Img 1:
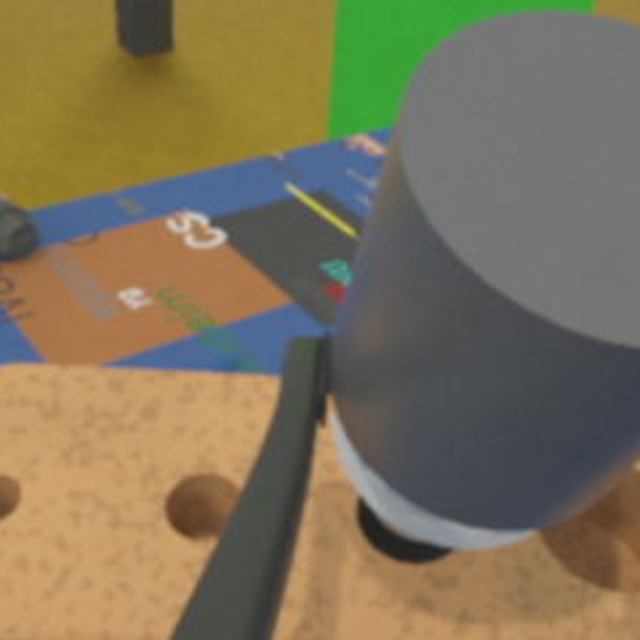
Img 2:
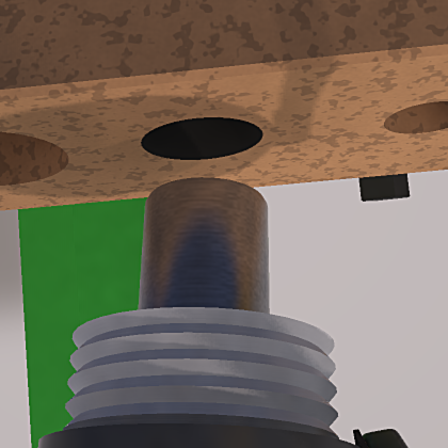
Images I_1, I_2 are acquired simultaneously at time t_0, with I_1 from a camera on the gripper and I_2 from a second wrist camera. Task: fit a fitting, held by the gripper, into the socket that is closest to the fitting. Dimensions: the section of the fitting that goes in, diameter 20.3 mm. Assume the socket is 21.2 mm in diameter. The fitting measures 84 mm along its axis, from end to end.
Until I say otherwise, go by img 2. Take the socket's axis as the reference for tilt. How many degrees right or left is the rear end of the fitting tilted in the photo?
5° left.
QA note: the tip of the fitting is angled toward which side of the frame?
Right
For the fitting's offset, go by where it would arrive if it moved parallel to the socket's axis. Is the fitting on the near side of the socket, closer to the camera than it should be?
Yes
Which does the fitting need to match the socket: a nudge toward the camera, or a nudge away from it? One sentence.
It needs a nudge away from the camera.
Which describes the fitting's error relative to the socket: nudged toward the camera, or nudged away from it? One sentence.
It's nudged toward the camera.
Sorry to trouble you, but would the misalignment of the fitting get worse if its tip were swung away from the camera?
Yes
